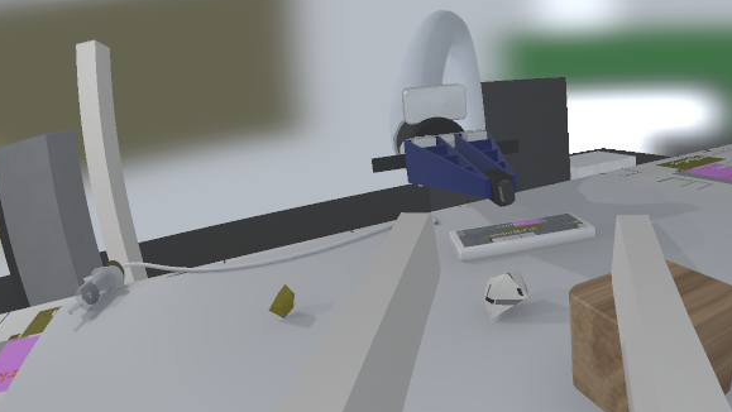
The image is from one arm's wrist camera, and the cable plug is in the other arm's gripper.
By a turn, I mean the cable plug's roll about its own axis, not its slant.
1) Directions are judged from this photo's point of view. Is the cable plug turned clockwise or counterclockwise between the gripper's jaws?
counterclockwise

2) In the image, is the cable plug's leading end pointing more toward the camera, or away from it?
toward
